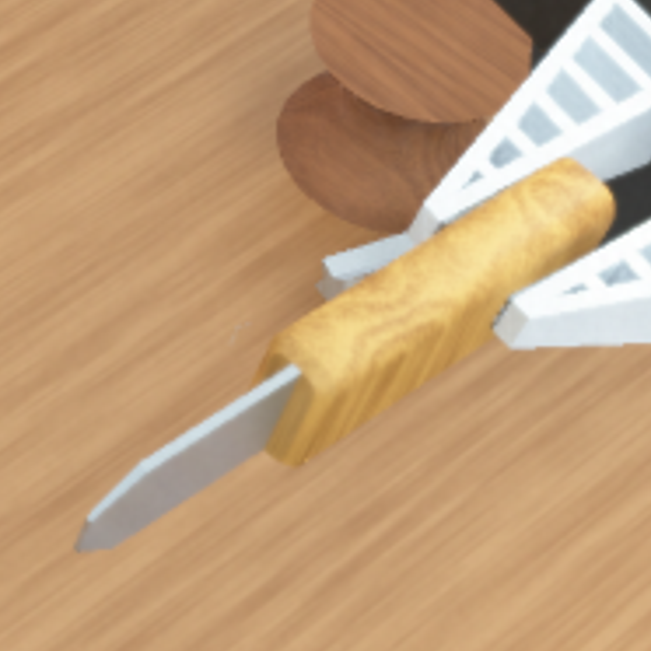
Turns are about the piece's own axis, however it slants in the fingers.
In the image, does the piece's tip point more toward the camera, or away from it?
toward

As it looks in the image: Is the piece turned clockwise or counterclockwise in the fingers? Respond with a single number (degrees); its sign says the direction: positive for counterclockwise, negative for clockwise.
1

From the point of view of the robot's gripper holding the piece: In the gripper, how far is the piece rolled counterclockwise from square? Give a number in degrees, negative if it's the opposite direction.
-1
